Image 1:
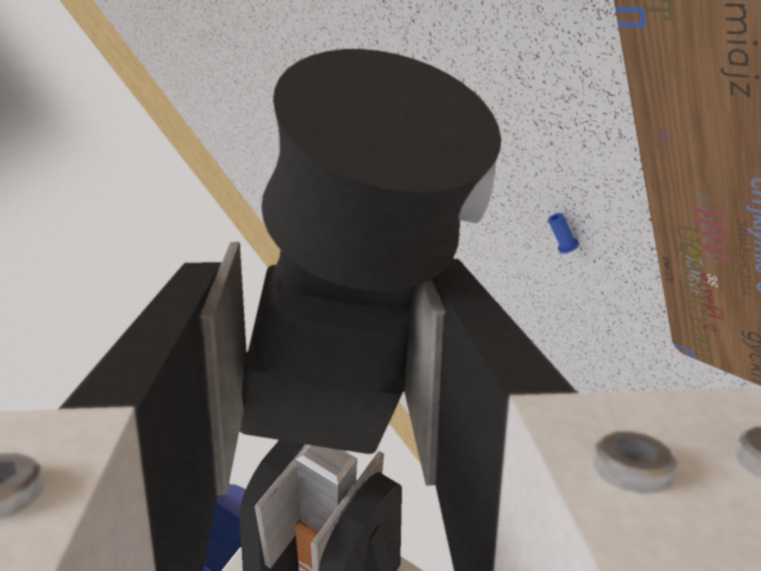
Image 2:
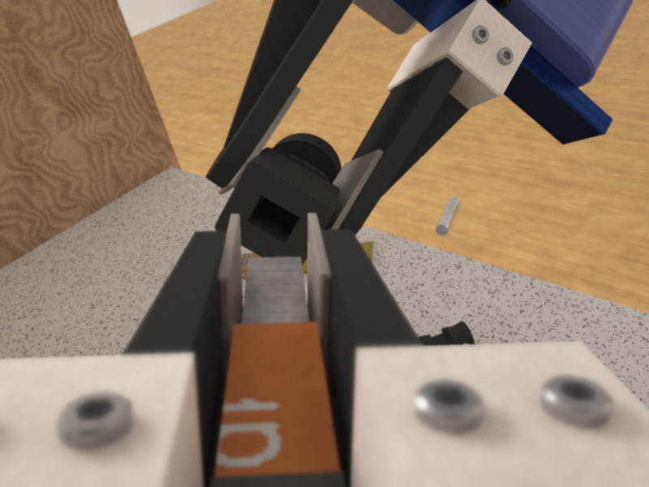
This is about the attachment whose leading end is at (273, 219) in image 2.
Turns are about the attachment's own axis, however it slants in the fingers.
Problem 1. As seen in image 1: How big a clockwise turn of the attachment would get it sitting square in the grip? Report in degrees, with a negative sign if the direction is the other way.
-8
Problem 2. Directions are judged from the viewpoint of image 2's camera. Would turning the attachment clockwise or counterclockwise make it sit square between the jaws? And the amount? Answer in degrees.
8 deg clockwise
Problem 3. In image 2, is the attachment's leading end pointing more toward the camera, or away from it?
toward
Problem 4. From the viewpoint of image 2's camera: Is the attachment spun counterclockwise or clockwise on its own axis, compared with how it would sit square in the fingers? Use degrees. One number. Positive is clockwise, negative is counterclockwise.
-8
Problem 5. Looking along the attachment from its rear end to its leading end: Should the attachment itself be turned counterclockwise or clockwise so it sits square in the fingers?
counterclockwise
